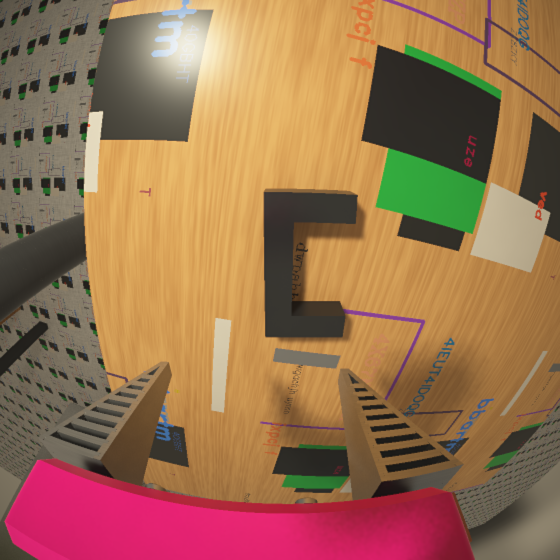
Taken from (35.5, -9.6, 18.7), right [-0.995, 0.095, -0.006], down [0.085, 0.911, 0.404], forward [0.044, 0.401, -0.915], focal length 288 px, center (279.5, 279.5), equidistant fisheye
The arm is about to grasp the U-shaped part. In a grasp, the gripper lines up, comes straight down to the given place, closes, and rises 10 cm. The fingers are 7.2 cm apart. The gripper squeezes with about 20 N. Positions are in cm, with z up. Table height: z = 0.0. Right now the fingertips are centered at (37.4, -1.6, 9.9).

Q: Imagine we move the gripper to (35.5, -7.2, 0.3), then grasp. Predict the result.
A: A finger hits the U-shaped part on the way in.

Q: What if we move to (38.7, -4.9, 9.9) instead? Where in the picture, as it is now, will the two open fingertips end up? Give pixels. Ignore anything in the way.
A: (119, 302) and (304, 310)

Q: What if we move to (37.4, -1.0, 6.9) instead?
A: (190, 340) and (329, 344)
